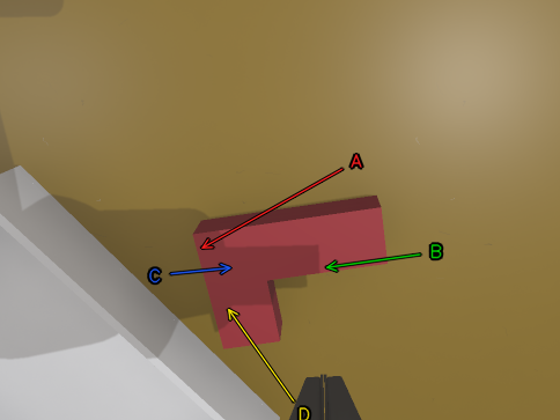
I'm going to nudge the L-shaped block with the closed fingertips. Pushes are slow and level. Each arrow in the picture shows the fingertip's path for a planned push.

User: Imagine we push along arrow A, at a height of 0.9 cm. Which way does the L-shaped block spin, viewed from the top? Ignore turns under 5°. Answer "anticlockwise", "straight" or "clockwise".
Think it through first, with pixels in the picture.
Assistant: The push goes from (342, 169) to (202, 247).
In the picture, it goes mostly left.
The center of mass is at (279, 261).
The push's line passes above the center of mass.
Pushing left, above the center of mass, turns it counterclockwise.
Answer: anticlockwise
